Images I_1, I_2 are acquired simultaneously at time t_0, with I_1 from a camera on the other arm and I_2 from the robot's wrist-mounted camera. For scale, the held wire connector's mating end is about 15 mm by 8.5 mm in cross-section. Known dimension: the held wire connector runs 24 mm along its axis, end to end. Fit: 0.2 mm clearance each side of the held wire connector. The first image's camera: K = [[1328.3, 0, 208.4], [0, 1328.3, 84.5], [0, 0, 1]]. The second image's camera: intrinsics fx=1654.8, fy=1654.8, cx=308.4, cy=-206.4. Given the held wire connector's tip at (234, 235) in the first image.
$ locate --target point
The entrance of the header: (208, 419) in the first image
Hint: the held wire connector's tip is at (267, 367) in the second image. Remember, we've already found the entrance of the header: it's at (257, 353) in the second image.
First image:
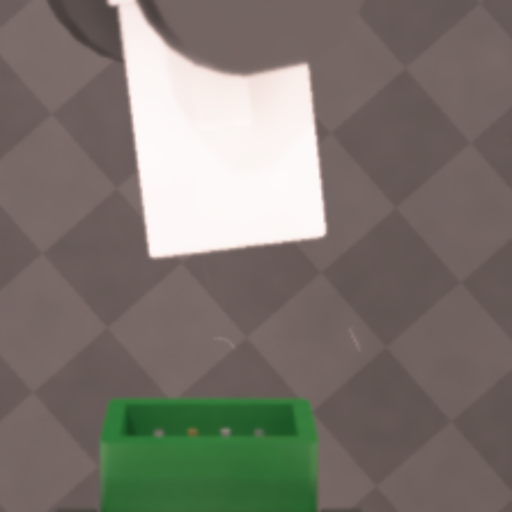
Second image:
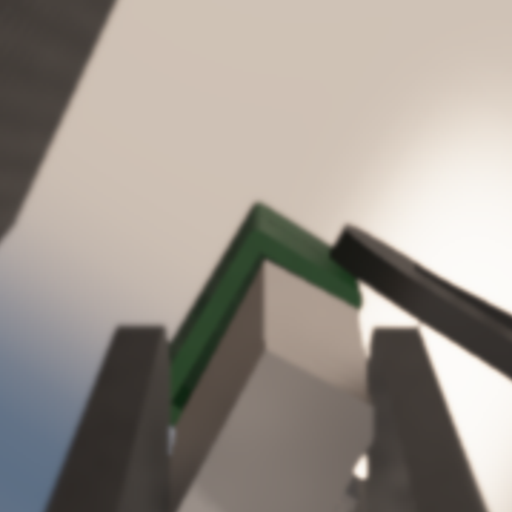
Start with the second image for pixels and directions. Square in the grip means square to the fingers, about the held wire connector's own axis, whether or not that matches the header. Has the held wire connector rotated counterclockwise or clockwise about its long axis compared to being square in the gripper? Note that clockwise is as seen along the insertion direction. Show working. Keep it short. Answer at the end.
Across its tip, its midline runs from (220, 342) to (314, 392)
Square in the fingers, that would run from (213, 367) to (320, 367)
So it's rolled about 28° clockwise
Answer: Clockwise

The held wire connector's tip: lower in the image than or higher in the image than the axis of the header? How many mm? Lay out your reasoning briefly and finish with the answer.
Tip at (267, 367), header at (257, 353)
Gap along the axis ≈ 16.4 mm
Pushed straight in, it lands at (267, 328)
Its miss has a component of 24.7 px up in the image
Scale that way ≈ 11.57 px/mm
Offset = 24.7 / 11.57 = 2.1 mm
Answer: Higher, 2.1 mm

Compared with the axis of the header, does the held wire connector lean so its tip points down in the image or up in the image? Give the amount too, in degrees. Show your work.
Tip at (267, 367)
20 mm back along its center line: (266, 469)
If it were straight, that would be at (267, 429)
The difference has a component of 40.6 px down in the image
At about 15.42 px/mm, that's 40.6 / 15.42 = 2.6 mm
Its back end leans asin(2.6 / 20) = 7° that way, so its tip points up in the image
Answer: Up, 7°

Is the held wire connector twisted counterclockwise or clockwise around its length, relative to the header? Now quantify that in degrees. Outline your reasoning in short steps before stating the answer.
Across its tip, its midline runs from (220, 342) to (314, 392)
Matched to the header, that would run from (221, 339) to (312, 394)
So it's rolled about 3° counterclockwise
Answer: Counterclockwise, 3°

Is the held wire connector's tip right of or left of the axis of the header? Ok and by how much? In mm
Right, 0.9 mm

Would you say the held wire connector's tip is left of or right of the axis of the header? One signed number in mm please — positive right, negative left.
0.9
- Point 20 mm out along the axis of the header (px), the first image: (208, 196)
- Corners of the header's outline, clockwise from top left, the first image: (125, 403), (292, 403), (298, 436), (119, 436)
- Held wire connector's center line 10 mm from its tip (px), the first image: (221, 124)
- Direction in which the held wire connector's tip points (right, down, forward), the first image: [0.11, 0.98, 0.14]
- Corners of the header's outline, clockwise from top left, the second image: (260, 251), (344, 304), (254, 456), (169, 403)
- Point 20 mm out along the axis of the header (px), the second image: (256, 405)
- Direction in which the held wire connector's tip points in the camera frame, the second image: [-0.02, 0.00, 1.00]
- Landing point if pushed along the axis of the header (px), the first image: (234, 418)
